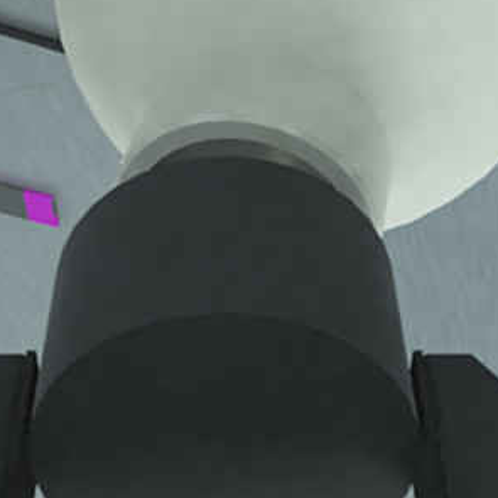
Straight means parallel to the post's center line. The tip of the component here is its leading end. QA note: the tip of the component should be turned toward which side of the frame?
Right
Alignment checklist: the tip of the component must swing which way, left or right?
right
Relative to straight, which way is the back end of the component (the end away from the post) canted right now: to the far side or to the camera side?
Camera side
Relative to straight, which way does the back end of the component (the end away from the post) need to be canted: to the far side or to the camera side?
Far side
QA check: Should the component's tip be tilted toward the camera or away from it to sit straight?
The tip should be tilted 7° toward the camera.
